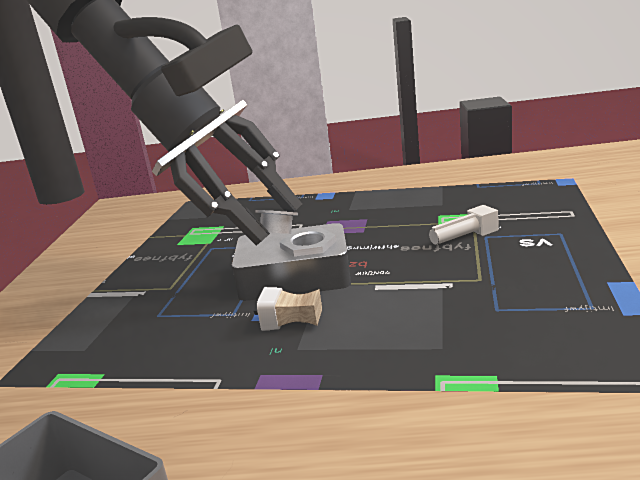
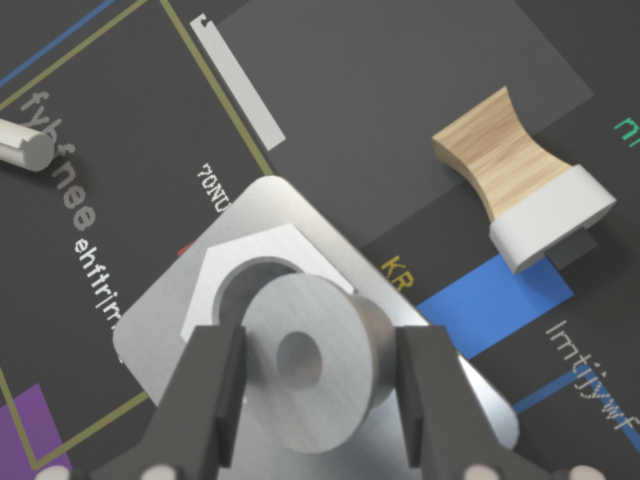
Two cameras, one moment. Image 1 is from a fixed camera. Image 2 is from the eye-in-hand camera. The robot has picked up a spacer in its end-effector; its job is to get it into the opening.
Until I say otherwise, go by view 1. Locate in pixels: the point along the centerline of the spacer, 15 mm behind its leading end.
(276, 214)
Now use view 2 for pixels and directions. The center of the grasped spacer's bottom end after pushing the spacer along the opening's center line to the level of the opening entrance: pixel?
(362, 353)
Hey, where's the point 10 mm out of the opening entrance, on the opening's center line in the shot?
(250, 309)
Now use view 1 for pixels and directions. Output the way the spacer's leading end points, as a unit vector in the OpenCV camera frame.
[-0.07, 1.00, 0.02]
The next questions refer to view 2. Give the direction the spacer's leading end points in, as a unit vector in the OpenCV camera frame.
[0.62, 0.04, 0.78]
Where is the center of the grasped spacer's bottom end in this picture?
(350, 352)
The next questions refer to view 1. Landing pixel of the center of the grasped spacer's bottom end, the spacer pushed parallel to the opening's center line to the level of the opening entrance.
(278, 247)
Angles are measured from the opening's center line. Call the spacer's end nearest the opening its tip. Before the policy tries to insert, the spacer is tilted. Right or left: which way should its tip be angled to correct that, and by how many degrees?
Right, 13 degrees
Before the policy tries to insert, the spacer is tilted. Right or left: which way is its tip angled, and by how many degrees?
Left, 13 degrees
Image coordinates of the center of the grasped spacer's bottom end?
(275, 232)
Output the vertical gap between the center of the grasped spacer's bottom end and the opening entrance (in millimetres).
13.7 mm
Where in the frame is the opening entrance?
(307, 238)
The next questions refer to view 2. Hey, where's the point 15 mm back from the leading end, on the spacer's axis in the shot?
(307, 360)
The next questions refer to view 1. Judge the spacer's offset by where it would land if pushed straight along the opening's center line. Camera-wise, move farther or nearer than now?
Farther
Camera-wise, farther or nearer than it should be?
Nearer
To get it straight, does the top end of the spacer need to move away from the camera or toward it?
Toward
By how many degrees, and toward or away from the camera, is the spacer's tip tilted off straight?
22 degrees, toward the camera.
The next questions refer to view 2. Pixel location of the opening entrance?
(264, 312)
